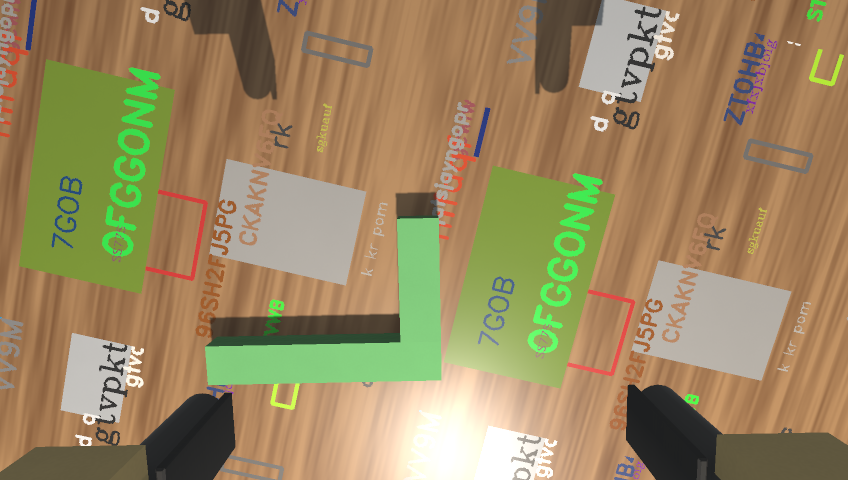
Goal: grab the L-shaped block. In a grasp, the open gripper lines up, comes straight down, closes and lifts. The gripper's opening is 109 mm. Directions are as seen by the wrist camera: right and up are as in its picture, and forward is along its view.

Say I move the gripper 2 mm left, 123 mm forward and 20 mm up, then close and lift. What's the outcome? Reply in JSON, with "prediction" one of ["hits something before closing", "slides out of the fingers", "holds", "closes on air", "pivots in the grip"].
{"prediction": "holds"}

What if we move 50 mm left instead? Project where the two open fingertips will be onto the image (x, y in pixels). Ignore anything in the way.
(54, 419) and (445, 412)

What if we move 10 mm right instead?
(269, 419) and (660, 412)
